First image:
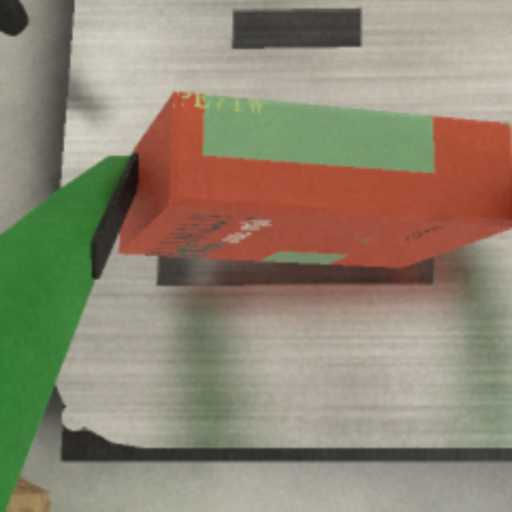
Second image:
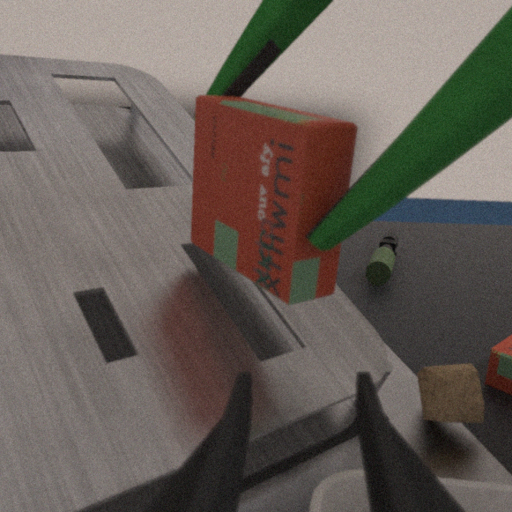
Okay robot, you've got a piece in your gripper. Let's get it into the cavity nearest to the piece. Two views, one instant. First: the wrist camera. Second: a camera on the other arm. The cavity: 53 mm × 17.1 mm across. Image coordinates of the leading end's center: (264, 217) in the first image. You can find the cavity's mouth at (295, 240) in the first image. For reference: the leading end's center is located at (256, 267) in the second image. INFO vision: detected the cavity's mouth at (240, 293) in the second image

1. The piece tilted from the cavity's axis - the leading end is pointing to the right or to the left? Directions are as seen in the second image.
Right
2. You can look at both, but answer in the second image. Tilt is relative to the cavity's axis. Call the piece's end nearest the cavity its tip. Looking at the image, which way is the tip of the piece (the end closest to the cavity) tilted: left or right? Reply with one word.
right
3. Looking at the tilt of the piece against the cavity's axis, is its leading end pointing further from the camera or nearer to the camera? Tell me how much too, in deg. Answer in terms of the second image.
16° nearer
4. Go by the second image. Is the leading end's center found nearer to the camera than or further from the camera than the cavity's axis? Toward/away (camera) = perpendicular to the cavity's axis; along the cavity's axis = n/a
Nearer
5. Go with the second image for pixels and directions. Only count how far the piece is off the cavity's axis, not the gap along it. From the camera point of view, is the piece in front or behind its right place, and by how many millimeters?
In front, 4.2 mm
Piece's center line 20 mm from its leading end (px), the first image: (298, 196)
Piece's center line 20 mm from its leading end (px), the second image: (261, 202)
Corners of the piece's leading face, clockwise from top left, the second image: (194, 244), (231, 239), (329, 295), (288, 305)
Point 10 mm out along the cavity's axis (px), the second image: (248, 270)
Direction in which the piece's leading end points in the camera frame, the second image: [-0.11, 0.93, 0.36]
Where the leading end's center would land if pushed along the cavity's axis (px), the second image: (243, 303)
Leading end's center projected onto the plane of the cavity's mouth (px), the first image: (272, 232)
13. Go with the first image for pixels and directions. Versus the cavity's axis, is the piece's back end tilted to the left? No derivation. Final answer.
No
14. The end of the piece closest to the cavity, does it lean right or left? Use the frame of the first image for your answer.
It leans left.
